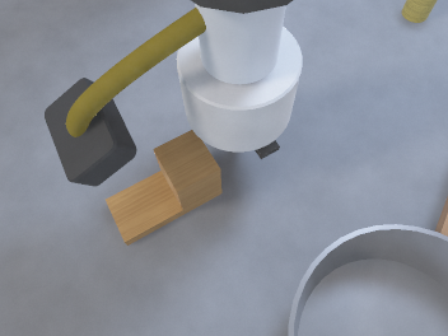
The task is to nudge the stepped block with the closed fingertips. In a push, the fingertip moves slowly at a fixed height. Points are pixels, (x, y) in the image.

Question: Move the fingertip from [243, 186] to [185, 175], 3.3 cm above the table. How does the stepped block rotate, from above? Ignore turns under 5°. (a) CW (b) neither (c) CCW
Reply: c
